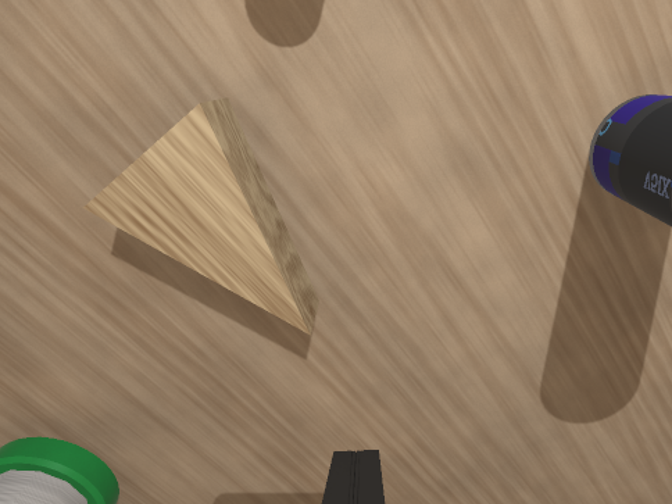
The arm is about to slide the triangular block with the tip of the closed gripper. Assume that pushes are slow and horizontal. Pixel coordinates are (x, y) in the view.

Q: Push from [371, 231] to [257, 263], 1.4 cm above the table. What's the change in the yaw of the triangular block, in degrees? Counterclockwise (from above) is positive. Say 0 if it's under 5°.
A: -30
